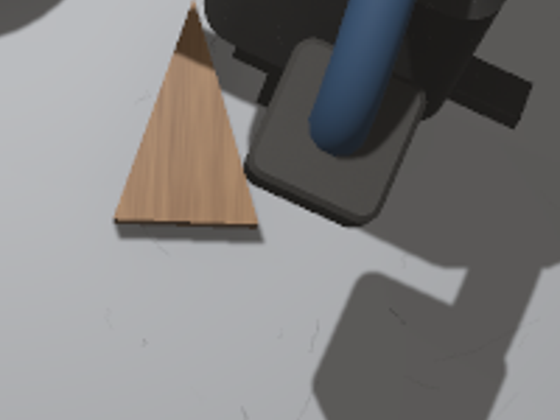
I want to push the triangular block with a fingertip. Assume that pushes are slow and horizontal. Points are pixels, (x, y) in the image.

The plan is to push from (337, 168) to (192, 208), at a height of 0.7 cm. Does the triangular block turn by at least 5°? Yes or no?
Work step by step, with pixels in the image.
In the image, it goes mostly left.
The center of mass is at (188, 148).
The push's line passes below the center of mass.
Pushing left, below the center of mass, turns it clockwise.
Answer: Yes
